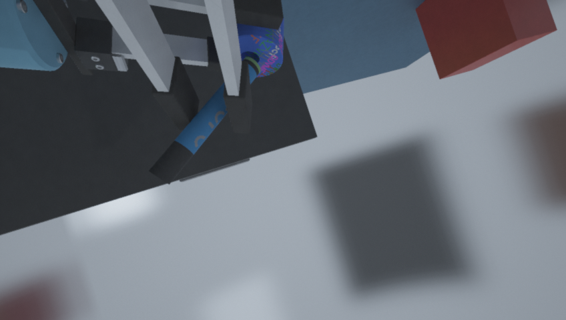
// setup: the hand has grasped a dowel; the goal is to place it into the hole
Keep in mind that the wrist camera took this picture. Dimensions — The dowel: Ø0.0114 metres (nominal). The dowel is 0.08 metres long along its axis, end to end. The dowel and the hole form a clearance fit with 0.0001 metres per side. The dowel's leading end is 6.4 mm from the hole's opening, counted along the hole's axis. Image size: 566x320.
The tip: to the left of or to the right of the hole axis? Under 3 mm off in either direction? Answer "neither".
neither

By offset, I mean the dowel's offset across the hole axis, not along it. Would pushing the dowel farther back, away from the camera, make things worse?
No

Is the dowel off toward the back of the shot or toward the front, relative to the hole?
Toward the front
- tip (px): (252, 65)
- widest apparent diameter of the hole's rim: 20 px
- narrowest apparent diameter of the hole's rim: 13 px
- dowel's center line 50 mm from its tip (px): (197, 131)
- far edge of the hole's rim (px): (249, 65)
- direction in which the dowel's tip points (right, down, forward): [0.53, -0.79, 0.30]
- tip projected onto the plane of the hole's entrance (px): (253, 56)
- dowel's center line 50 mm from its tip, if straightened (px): (246, 146)
